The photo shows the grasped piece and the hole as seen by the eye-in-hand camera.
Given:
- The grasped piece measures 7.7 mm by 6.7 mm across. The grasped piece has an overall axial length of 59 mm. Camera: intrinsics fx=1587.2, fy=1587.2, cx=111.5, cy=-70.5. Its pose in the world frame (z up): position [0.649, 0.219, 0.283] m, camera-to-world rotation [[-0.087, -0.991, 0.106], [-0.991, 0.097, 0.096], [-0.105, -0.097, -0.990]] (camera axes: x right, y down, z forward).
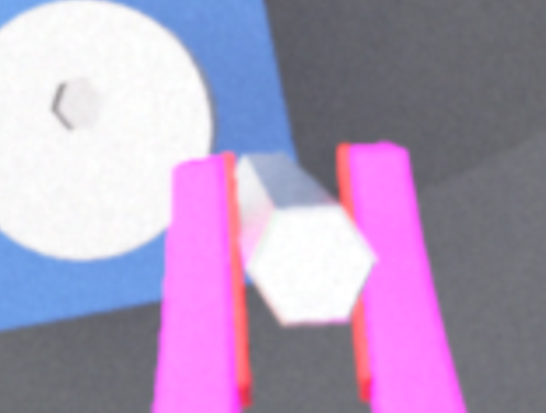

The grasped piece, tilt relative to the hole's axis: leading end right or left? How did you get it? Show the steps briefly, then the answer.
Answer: Leading end at (266, 188)
50 mm back along its center line: (302, 248)
If it were straight, that would be at (259, 239)
The difference has a component of 42.8 px right
At about 15.68 px/mm, that's 42.8 / 15.68 = 2.7 mm
Its back end leans asin(2.7 / 50) = 3° that way, so its leading end points left
Final answer: Left
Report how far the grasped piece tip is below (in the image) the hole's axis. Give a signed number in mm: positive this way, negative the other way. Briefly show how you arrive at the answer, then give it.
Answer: Leading end at (266, 188), hole at (77, 104)
Gap along the axis ≈ 68.1 mm
Pushed straight in, it lands at (270, 157)
Its miss has a component of 52.1 px down in the image
Scale that way ≈ 7.25 px/mm
Offset = 52.1 / 7.25 = 7.2 mm
Final answer: 7.2
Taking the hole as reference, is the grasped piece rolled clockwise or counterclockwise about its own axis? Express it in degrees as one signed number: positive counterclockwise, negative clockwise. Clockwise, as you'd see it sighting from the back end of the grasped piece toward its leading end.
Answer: -7
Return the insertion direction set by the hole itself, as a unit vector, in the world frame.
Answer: [0.00, 0.00, -1.00]
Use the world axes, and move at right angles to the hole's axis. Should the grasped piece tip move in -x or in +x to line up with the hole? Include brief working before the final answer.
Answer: Move right ≈ -26.8 mm, along [-0.09, -1.00, 0.00]
Move down in the image ≈ -7.2 mm, along [-1.00, 0.09, 0.00]
x: -26.8 × -0.09 + -7.2 × -1.0 = 9.6 mm
Final answer: +x
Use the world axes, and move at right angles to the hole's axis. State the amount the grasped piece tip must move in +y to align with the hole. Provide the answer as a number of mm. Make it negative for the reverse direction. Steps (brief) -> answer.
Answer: Move right ≈ -26.8 mm, along [-0.09, -1.00, 0.00]
Move down in the image ≈ -7.2 mm, along [-1.00, 0.09, 0.00]
y: -26.8 × -1.0 + -7.2 × 0.09 = 26.2 mm
Final answer: 26.2
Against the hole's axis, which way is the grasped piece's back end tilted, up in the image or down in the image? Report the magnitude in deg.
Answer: Down, 1 degree
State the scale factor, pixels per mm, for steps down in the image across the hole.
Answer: 7.2
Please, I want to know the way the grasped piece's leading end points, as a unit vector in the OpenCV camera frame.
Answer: [0.05, 0.09, 1.00]
